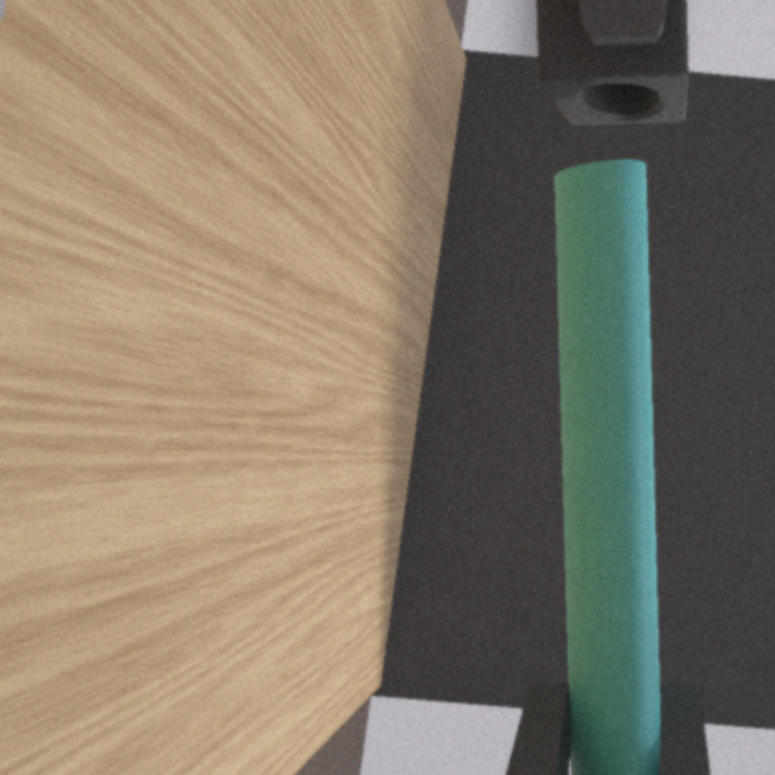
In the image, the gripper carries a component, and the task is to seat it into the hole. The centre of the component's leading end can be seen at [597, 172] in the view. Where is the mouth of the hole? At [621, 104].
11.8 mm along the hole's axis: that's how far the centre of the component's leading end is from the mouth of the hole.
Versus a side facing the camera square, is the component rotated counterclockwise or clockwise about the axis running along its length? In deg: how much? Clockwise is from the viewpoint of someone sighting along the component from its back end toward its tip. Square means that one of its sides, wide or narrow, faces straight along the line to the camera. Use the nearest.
14° clockwise

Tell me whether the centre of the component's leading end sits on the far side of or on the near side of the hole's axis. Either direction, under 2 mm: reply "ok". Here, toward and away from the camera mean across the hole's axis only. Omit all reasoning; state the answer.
Near side

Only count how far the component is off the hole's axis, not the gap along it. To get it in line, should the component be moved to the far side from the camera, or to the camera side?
To the far side from the camera, 10.9 mm.

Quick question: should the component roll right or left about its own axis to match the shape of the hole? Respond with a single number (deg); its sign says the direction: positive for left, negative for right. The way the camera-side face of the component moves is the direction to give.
+19

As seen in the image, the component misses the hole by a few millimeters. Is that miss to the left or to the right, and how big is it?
To the left, 3.9 mm

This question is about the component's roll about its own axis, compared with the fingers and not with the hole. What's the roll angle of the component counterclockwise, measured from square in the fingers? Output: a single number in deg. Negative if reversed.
-19

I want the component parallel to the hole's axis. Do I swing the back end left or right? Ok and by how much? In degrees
0°
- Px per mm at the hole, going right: 6.3
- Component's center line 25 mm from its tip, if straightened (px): [602, 342]
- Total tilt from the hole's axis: 0°
